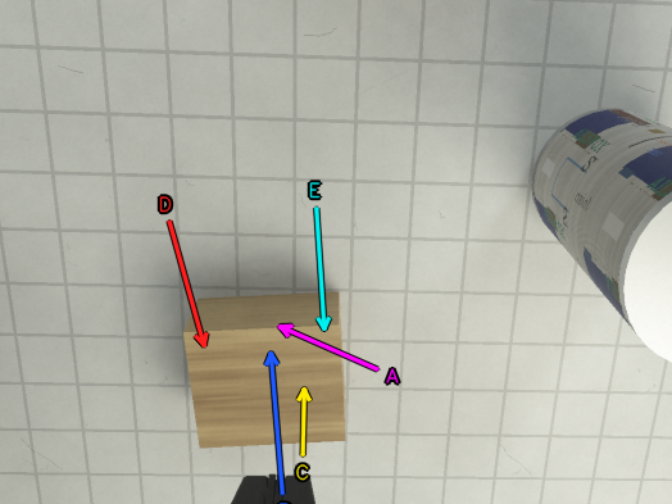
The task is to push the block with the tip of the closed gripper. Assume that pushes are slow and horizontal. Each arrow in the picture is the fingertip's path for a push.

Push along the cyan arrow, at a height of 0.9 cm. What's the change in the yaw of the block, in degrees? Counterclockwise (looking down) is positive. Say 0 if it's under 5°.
-19

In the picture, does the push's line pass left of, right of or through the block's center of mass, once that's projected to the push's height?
Right of it

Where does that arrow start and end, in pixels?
From (316, 208) to (324, 328)
